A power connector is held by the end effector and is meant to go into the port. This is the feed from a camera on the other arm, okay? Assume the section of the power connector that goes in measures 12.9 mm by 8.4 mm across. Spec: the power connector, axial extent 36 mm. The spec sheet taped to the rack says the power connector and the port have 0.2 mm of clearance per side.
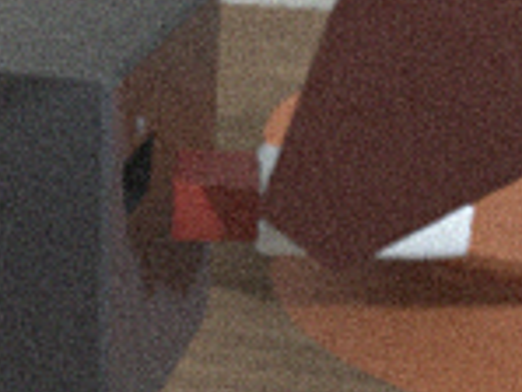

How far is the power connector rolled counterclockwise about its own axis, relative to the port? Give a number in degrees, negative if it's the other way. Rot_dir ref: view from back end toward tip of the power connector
-1

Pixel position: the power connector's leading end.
[173, 196]

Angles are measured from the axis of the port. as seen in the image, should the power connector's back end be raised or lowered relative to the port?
it should be lowered.

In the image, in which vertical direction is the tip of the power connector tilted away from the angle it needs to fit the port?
Down

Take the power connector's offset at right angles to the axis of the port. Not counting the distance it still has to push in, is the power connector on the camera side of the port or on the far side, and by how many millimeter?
On the camera side, 2.6 mm.

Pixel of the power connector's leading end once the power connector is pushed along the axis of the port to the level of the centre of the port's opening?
[130, 190]

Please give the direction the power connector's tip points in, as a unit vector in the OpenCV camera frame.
[-0.99, -0.03, 0.11]

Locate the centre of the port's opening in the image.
[138, 176]

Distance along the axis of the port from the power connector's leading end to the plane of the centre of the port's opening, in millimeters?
5.9 mm

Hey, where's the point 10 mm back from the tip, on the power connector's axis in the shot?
[250, 198]

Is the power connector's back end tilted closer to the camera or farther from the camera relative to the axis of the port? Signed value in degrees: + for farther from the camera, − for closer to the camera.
+14

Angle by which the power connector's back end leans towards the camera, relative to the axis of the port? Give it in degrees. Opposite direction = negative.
-14

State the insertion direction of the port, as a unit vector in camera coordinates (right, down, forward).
[-0.93, -0.13, 0.35]
